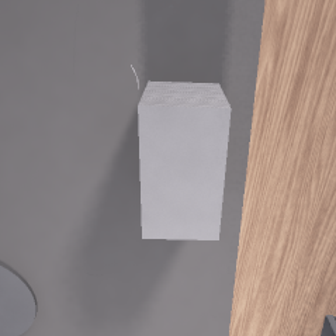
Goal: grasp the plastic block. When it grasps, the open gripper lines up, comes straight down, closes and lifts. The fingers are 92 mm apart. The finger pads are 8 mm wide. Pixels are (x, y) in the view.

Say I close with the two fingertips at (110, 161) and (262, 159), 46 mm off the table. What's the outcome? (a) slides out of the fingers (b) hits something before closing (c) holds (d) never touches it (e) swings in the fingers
c
